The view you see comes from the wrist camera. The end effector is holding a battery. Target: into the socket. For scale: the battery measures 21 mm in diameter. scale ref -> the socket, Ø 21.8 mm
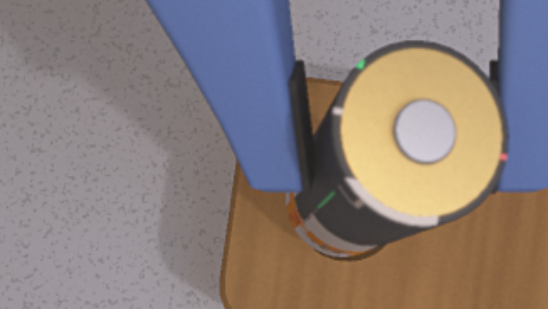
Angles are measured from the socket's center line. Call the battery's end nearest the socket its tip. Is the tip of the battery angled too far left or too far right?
Too far left

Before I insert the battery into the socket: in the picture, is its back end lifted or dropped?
Dropped

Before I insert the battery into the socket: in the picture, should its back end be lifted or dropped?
Lifted

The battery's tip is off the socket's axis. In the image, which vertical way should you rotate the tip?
Down

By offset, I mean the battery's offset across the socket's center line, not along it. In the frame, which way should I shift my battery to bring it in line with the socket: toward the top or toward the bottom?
top

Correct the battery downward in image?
No

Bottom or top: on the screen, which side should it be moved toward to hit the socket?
top
